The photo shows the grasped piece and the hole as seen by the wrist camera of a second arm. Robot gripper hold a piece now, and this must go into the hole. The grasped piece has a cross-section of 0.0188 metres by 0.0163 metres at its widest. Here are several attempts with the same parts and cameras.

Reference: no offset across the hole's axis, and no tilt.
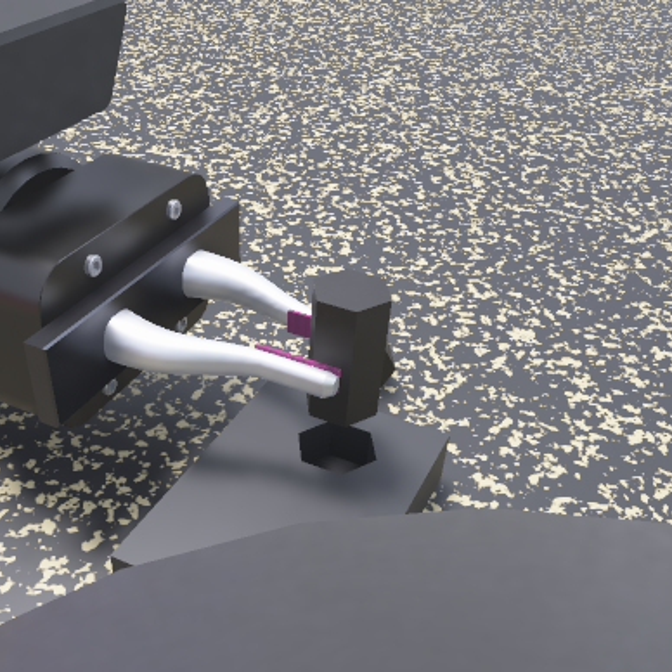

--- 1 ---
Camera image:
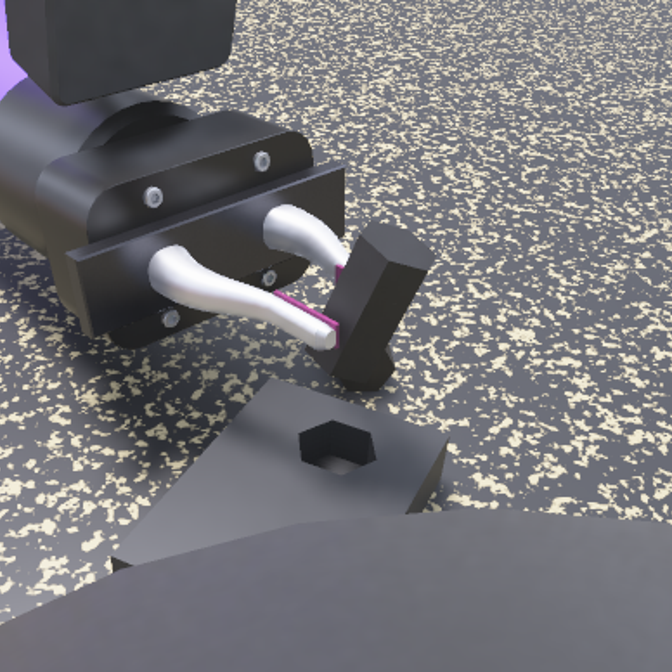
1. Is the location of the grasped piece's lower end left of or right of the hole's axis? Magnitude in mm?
left, 1.0 mm
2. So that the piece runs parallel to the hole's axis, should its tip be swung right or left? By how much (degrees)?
right, 19 degrees
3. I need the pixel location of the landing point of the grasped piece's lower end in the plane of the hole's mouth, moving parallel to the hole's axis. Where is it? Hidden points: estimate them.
(333, 441)
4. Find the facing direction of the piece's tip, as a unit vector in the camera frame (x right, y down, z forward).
[-0.35, 0.69, 0.64]

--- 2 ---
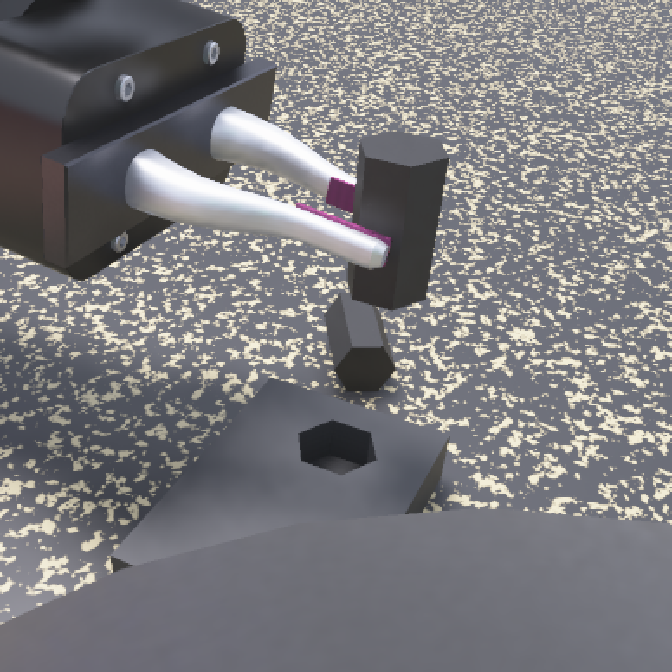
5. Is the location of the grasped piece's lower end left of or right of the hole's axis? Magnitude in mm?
right, 7.4 mm
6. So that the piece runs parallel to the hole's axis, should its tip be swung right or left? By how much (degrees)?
0 degrees
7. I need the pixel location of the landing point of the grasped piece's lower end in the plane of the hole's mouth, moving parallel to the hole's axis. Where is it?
(366, 441)
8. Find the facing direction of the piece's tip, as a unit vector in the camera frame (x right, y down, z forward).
[-0.03, 0.75, 0.66]

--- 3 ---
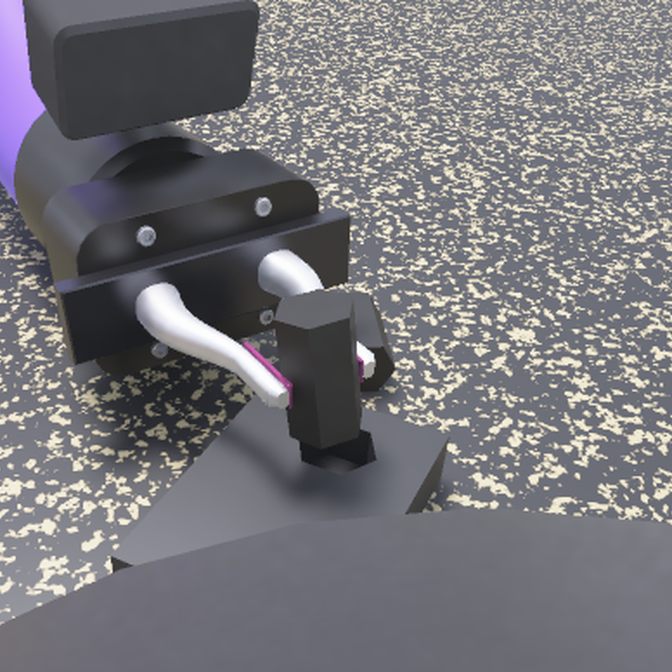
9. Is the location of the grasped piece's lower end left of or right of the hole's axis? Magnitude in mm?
left, 3.0 mm
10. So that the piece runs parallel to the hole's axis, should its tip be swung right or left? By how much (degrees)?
left, 9 degrees
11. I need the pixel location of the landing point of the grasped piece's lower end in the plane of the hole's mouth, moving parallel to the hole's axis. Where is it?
(323, 462)
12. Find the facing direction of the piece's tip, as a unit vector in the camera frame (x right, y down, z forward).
[0.12, 0.79, 0.61]

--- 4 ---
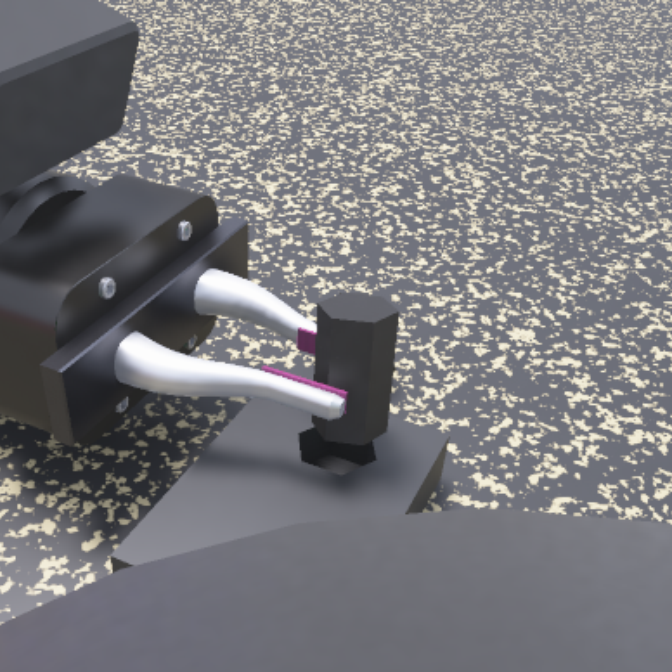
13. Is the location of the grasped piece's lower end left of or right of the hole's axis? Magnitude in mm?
right, 2.6 mm
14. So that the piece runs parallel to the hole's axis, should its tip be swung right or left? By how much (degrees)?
left, 2 degrees
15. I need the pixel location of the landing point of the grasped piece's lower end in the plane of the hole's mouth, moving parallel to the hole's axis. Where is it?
(346, 450)
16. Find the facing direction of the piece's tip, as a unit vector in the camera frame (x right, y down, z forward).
[-0.02, 0.85, 0.53]

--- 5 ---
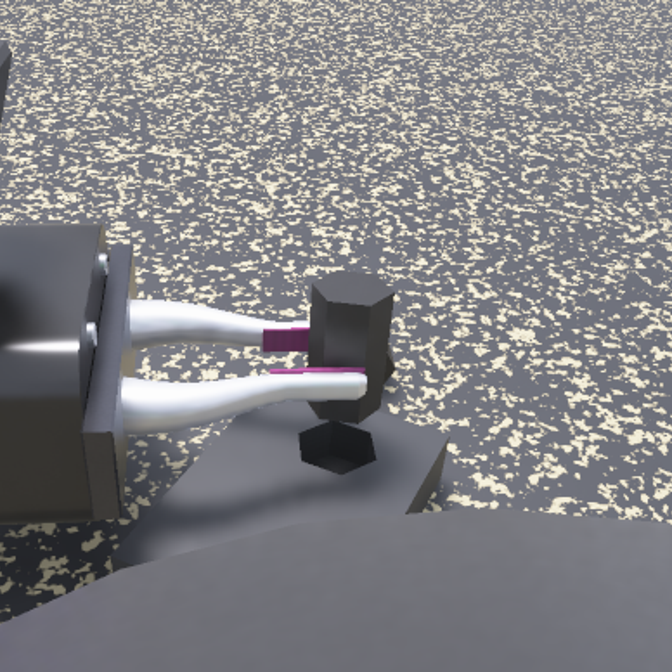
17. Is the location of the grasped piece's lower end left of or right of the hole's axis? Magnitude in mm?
right, 0.4 mm
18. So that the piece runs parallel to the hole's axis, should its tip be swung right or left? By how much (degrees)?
0 degrees
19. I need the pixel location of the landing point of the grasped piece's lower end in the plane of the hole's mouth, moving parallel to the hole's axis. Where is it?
(338, 439)
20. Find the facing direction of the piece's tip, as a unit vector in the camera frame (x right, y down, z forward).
[-0.03, 0.79, 0.61]

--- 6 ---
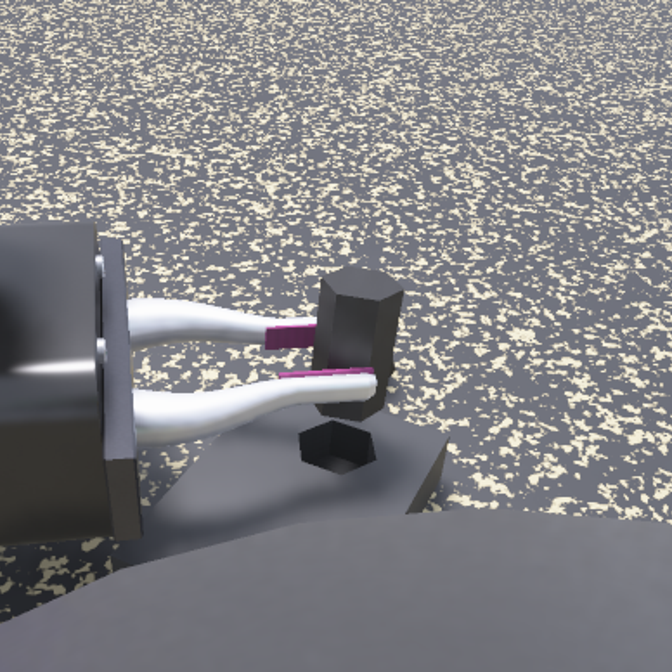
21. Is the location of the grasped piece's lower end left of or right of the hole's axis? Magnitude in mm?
right, 1.1 mm
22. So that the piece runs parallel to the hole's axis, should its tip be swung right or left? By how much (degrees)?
right, 2 degrees
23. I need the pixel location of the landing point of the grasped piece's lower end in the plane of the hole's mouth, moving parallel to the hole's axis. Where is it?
(341, 443)
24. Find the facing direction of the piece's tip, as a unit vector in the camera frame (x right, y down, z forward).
[-0.08, 0.81, 0.59]
